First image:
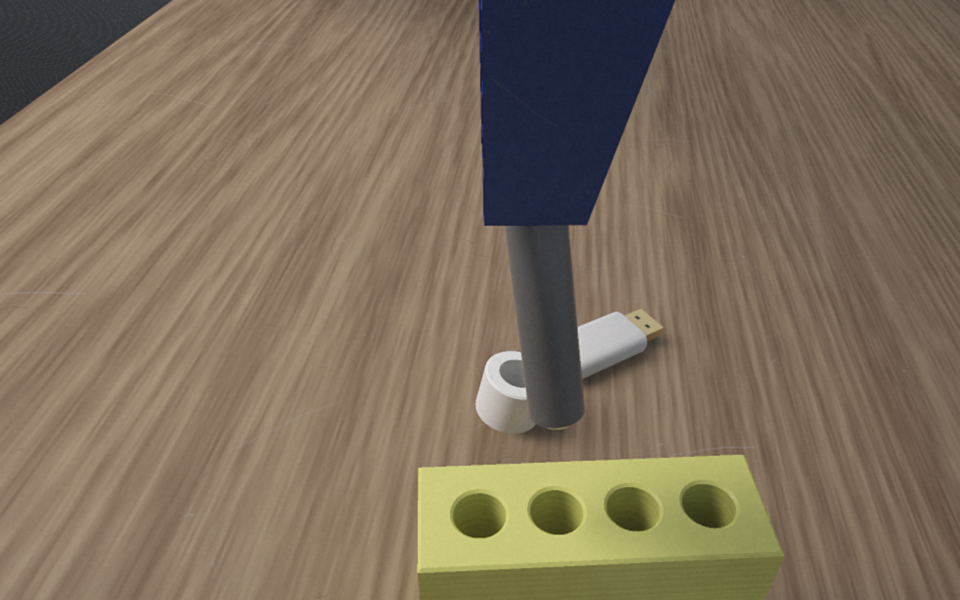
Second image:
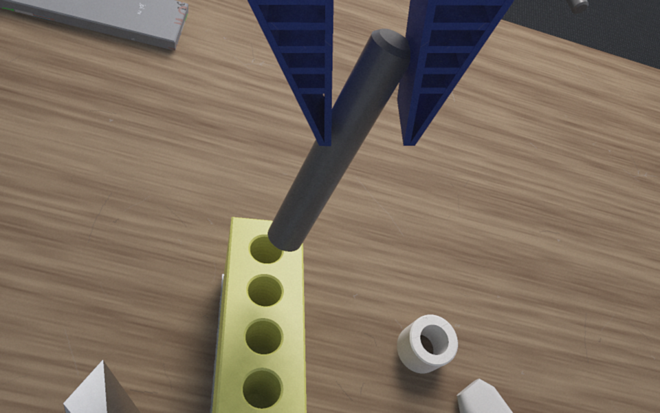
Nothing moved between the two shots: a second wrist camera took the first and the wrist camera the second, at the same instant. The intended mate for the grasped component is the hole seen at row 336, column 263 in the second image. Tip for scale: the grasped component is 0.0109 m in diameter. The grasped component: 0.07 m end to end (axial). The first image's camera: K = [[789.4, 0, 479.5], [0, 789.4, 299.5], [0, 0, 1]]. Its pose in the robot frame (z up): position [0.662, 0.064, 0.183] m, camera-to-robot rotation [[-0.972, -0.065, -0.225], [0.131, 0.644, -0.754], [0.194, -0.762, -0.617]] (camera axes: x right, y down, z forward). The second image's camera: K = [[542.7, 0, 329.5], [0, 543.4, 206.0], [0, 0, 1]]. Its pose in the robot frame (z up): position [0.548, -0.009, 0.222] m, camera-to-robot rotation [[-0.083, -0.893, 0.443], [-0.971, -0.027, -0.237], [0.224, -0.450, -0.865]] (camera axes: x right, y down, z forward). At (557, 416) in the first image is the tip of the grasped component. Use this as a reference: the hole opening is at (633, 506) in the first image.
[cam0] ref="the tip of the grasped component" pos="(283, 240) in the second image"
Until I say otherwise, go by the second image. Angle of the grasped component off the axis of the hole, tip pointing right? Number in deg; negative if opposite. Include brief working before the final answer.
Tip at (283, 240)
50 mm back along its center line: (357, 109)
If it were straight, that would be at (316, 116)
The difference has a component of 37.5 px right
At about 4.26 px/mm, that's 37.5 / 4.26 = 8.8 mm
Its rear end leans asin(8.8 / 50) = 10° that way, so its tip points left
Answer: -10

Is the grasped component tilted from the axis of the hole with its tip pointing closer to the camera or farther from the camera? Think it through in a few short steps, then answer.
If it were straight, the grasped component would be seen about 36° from end-on
It's seen about 46° from end-on
Its rear end leans 46 - 36 = 10° farther from the camera, so its tip points closer to the camera
Answer: Closer

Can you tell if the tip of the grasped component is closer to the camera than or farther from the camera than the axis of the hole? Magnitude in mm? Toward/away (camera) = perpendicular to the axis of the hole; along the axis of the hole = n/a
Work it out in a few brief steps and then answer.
The second image: tip at (283, 240), hole at (263, 336)
The first image: tip at (557, 416), hole at (633, 506)
Let g be the gap along the axis, d the offset away from the second image's camera, and s the offset to the right in the second image
s ≈ -2.2 mm
In the second image it looks 28.2 mm out along the axis: 0.43 g + 0.9 d + 0.01 s = 28.2
In the first image it looks 12.9 mm out along the axis: 0.6 g - 0.12 d + 0.79 s = 12.9
Solving: g = 28.0 mm, d = 18.0 mm
Answer: Farther, 18.0 mm
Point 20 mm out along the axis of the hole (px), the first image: (646, 446)
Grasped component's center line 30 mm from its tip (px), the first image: (542, 278)
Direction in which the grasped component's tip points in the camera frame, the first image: [0.13, 0.88, 0.46]
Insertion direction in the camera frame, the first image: [0.00, 0.77, 0.64]
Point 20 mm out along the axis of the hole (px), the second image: (272, 306)
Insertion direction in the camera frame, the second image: [-0.22, 0.61, 0.76]
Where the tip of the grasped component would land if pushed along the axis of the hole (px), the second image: (270, 286)
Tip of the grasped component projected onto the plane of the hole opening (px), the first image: (548, 503)

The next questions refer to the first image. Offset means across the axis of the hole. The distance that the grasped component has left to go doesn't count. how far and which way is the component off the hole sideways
17.9 mm left
